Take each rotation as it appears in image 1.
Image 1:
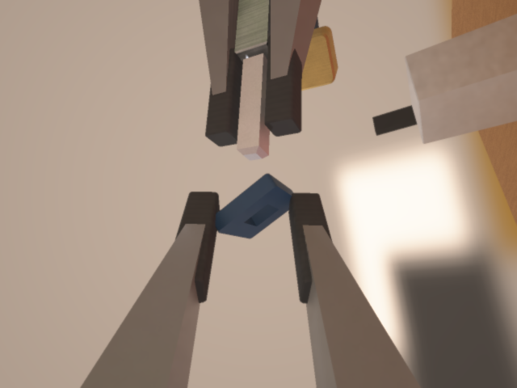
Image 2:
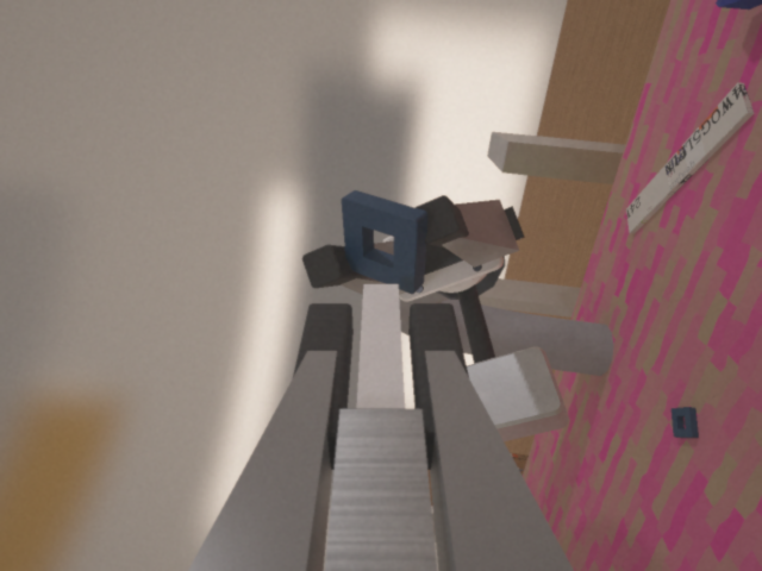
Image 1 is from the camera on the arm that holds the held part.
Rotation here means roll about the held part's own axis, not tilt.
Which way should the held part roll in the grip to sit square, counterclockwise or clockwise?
clockwise
